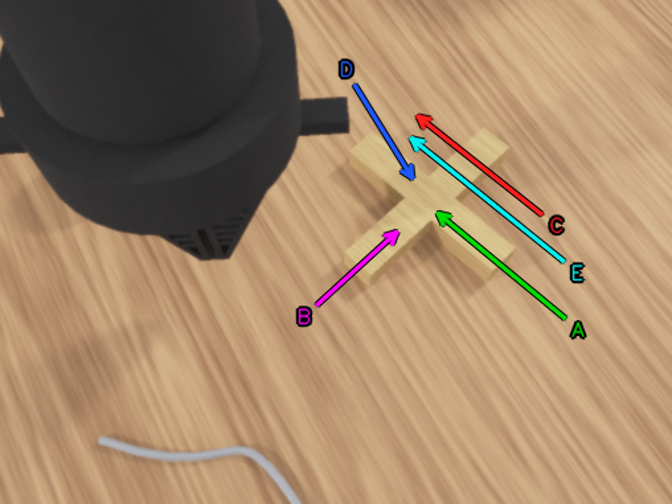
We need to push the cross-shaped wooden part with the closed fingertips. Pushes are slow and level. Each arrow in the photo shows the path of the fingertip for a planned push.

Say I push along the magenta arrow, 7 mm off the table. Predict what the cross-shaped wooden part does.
It slides along with almost no turn.
